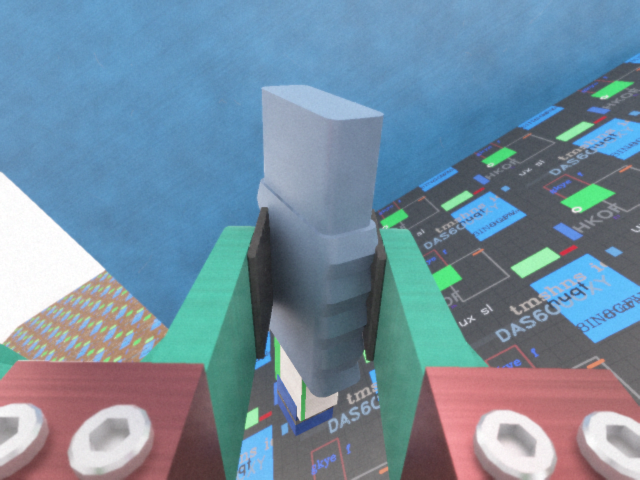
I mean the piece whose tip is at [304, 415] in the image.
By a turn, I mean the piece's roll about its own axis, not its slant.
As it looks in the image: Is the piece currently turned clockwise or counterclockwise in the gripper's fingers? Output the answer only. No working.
counterclockwise
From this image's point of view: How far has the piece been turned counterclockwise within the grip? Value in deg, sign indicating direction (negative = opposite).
29.9
